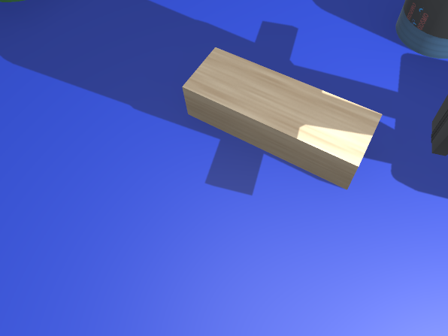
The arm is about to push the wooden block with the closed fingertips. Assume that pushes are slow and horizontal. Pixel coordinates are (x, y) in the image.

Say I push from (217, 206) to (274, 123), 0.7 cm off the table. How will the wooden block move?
It slides along with almost no turn.

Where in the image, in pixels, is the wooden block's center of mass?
(277, 114)

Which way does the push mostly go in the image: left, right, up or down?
up
